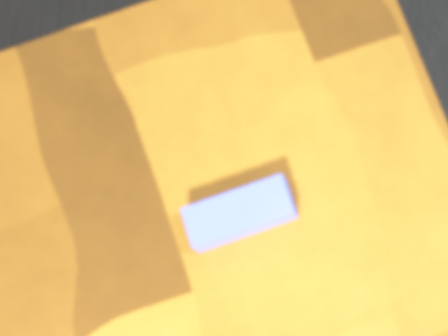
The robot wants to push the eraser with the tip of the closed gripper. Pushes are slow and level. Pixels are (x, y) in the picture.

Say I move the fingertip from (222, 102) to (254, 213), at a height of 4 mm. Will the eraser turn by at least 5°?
Yes.
